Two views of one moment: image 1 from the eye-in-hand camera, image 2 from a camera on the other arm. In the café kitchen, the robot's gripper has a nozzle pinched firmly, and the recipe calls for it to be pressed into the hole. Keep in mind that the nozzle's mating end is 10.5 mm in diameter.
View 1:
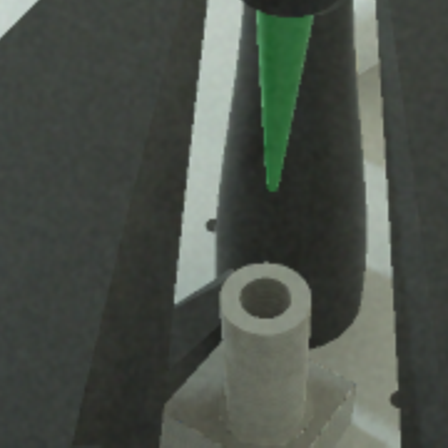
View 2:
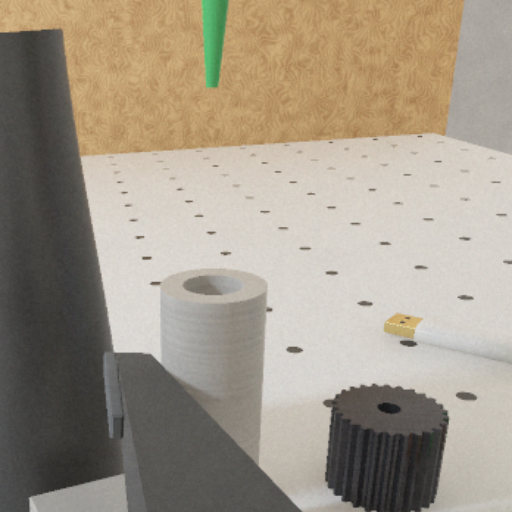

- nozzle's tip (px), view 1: (272, 187)
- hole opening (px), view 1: (265, 297)
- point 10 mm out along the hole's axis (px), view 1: (265, 271)
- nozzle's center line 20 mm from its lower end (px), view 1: (277, 114)
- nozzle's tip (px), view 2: (212, 87)
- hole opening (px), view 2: (213, 284)
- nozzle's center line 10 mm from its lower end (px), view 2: (214, 23)
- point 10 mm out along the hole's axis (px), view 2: (214, 233)
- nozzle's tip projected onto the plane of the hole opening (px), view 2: (209, 281)
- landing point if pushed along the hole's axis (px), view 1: (271, 292)
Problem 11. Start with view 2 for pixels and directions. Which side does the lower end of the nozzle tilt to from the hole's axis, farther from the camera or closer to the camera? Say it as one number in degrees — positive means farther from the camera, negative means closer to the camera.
-2
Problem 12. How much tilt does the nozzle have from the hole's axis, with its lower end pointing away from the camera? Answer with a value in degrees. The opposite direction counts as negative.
-2
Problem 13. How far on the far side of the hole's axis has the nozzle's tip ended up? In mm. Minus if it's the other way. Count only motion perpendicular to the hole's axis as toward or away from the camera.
1.9
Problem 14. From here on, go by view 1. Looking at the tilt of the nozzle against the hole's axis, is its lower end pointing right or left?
left
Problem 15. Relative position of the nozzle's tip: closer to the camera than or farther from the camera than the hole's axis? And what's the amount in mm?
1.6 mm farther
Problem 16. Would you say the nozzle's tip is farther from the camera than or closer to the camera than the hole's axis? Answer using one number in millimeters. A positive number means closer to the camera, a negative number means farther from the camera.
-1.6
